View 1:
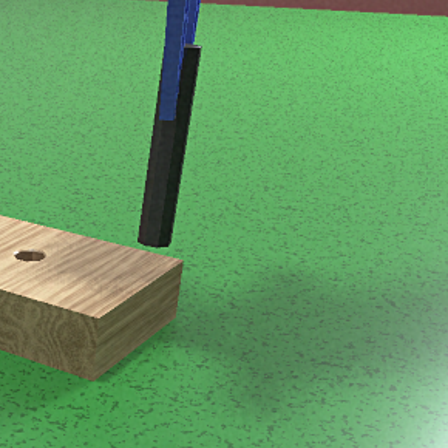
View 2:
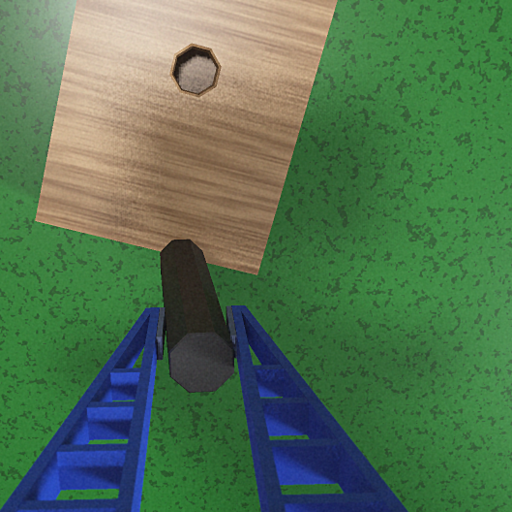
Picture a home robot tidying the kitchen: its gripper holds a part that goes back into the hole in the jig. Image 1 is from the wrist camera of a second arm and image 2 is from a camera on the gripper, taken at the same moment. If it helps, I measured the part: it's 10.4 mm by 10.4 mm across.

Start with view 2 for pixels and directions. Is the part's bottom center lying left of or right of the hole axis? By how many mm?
3.5 mm left

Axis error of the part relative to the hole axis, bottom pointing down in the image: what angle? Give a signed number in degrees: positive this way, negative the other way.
-1.0

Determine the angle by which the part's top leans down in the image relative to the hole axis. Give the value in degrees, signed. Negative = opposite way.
+1.0

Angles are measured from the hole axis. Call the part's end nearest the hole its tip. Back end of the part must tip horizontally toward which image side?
Left

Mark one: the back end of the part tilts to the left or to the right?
right

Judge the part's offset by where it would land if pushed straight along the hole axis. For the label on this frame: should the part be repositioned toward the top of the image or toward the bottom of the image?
Top

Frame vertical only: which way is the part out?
Toward the bottom
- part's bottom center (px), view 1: [154, 242]
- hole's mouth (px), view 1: [29, 255]
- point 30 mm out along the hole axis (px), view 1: [32, 170]
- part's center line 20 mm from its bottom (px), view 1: [163, 181]
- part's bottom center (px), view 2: [181, 259]
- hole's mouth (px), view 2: [195, 70]
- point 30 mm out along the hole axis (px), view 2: [196, 69]
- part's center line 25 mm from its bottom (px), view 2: [187, 293]
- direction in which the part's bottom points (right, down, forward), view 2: [-0.08, -0.30, 0.95]
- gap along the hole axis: 12.2 mm
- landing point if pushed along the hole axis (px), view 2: [182, 247]
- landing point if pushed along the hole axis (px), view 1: [150, 277]

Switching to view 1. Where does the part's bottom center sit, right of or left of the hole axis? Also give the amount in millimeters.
41.9 mm right

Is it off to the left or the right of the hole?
right

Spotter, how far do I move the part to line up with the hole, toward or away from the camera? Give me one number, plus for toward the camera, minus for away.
-14.6 mm

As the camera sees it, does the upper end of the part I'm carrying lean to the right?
Yes

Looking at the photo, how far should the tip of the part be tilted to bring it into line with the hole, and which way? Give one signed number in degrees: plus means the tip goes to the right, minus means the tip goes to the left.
2.0°
